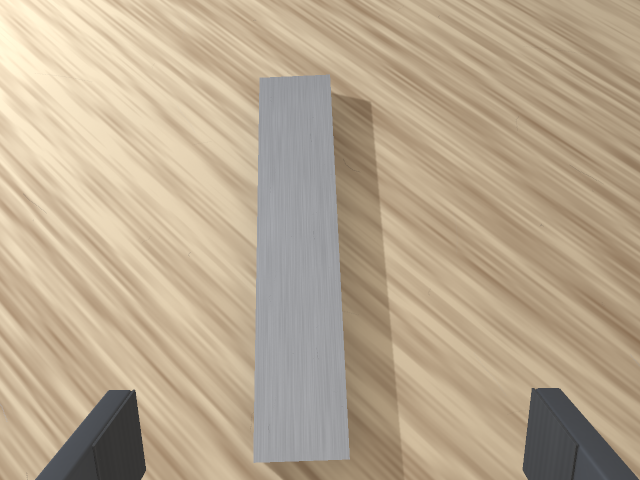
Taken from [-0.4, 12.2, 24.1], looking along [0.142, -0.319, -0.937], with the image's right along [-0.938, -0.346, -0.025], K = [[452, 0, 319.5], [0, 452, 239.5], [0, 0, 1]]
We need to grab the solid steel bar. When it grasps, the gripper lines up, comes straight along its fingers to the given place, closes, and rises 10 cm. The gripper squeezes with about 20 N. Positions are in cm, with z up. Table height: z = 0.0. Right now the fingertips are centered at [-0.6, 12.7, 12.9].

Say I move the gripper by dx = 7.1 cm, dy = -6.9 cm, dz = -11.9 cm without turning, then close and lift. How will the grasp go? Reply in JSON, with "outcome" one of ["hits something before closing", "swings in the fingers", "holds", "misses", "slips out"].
{"outcome": "hits something before closing"}

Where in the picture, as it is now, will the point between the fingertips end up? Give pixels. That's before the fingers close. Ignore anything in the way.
[252, 243]

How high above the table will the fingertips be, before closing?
1.0 cm

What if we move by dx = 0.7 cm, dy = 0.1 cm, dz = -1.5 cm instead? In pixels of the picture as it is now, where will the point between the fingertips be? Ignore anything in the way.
[306, 421]

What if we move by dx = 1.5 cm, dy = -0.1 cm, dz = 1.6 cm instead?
[265, 401]
